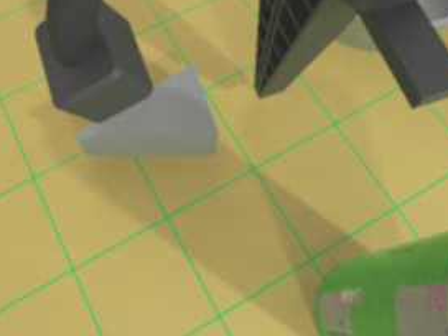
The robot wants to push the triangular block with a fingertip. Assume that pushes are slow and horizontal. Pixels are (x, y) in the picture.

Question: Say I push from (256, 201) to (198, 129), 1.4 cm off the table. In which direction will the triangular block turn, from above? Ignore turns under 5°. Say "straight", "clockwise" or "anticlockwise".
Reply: anticlockwise
